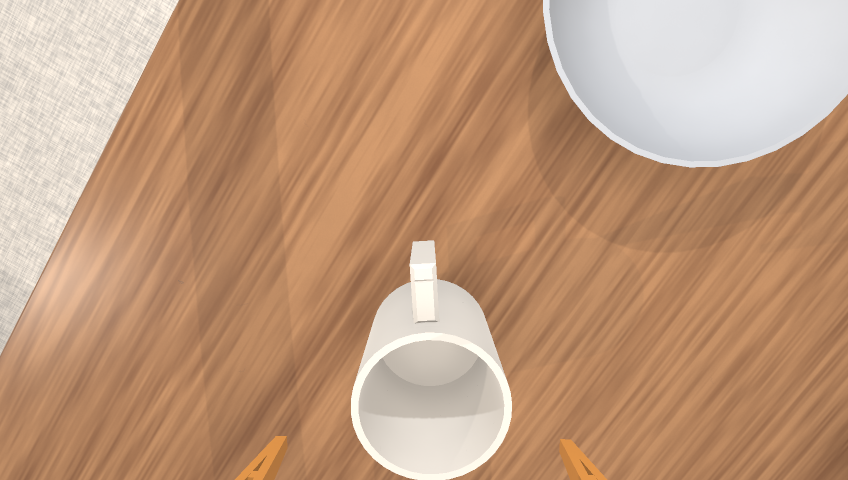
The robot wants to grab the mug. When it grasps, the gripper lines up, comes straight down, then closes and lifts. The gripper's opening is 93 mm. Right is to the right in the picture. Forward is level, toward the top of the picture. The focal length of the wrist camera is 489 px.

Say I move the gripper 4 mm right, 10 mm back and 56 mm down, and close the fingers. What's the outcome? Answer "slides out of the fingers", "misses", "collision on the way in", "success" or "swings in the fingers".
success

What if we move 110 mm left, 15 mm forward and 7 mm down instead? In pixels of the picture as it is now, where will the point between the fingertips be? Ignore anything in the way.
(110, 393)

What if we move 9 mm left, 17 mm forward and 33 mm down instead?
(400, 357)

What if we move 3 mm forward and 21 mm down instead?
(423, 402)

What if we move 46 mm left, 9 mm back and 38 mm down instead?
(315, 409)

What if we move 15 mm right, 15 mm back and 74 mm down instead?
(454, 382)
